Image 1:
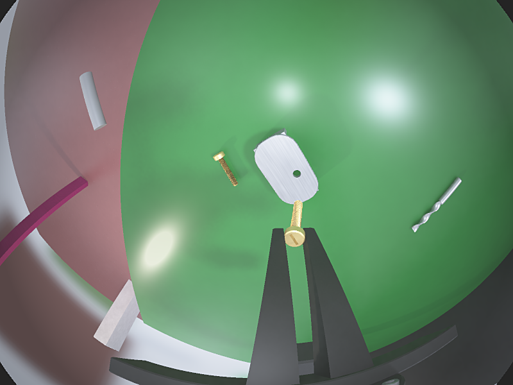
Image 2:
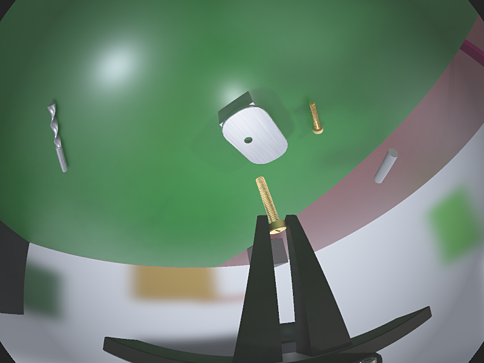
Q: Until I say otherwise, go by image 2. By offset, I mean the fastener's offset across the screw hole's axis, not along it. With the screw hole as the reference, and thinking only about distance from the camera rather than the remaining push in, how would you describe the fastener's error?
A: Closer to the camera than the target

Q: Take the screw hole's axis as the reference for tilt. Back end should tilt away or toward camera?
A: toward

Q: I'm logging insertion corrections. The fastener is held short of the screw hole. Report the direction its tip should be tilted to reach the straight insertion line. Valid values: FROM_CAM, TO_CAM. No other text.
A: FROM_CAM

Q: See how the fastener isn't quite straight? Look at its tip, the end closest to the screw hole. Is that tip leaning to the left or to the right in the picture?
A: Left
